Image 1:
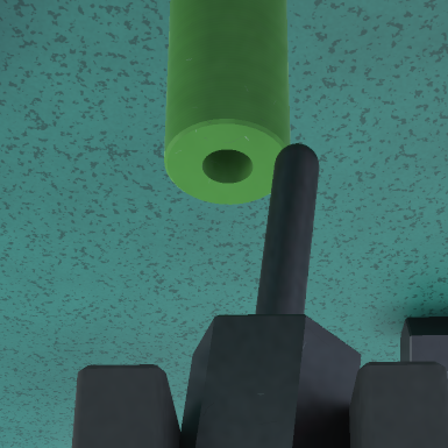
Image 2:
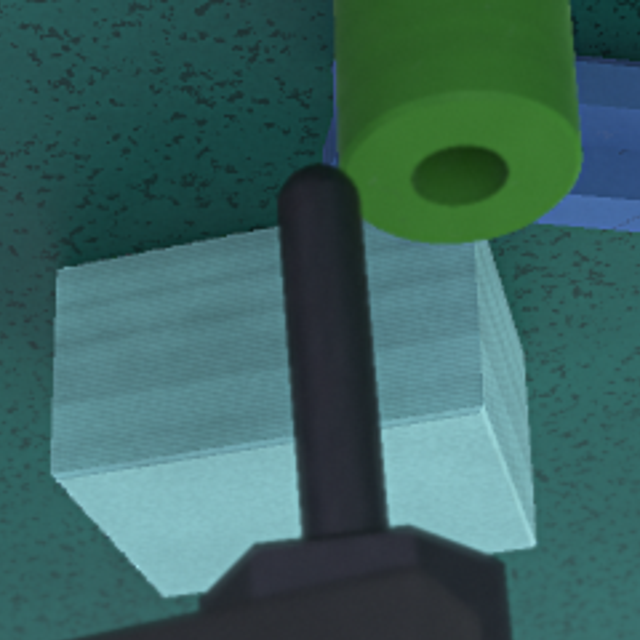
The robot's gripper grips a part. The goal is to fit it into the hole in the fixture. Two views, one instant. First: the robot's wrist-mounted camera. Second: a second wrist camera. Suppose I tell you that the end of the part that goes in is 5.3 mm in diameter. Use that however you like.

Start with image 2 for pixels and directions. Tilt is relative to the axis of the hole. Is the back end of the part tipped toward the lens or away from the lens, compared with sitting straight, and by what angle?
Away from the lens, 6°
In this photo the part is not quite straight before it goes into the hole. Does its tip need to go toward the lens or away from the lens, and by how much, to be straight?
Away from the lens, 6°
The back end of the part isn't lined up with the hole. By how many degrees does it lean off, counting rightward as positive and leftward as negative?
+3°
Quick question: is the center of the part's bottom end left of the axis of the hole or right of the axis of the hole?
Left
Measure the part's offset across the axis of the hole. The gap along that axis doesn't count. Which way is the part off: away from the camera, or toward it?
toward
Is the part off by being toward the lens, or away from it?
Toward the lens, 5 mm.
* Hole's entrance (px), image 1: (227,166)
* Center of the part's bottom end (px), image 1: (298,149)
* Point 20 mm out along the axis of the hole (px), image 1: (226,304)
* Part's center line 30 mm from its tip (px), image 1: (272,376)
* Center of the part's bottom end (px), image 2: (316,170)
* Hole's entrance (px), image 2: (460,176)
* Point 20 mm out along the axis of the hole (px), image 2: (475,444)
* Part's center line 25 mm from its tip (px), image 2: (346,543)
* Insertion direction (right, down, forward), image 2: [-0.01, -0.94, 0.33]
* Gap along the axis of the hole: 3 mm
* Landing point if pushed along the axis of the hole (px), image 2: (315,133)
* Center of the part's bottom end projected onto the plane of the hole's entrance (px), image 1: (298,130)
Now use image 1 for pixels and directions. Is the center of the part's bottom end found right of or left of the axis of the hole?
Right
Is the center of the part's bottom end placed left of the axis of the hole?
No
